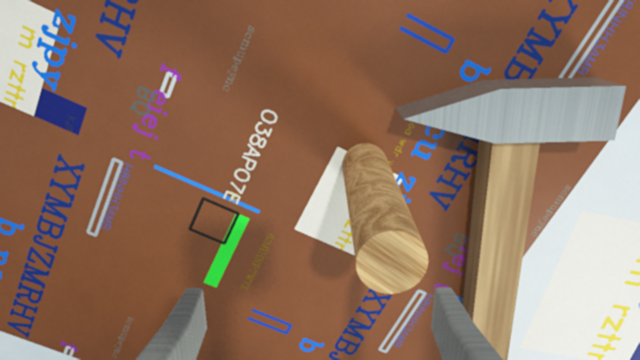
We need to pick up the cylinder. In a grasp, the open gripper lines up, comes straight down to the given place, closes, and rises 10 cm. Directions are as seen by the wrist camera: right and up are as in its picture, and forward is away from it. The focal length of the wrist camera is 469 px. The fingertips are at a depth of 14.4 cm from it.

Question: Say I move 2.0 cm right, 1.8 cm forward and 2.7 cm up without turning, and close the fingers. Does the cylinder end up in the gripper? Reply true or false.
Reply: true

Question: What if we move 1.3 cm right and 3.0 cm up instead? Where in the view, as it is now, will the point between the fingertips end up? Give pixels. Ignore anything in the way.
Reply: (360, 210)

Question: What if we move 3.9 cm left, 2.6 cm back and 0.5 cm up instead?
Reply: (164, 318)
